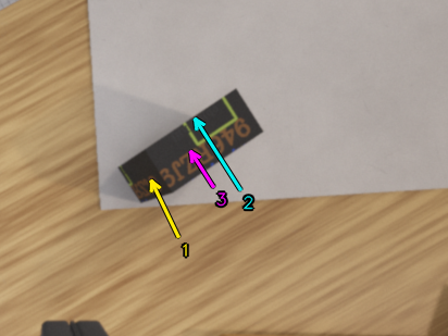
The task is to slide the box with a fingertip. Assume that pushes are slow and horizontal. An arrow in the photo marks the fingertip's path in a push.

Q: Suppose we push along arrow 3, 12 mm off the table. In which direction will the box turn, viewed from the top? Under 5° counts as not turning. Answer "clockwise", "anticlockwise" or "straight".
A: anticlockwise
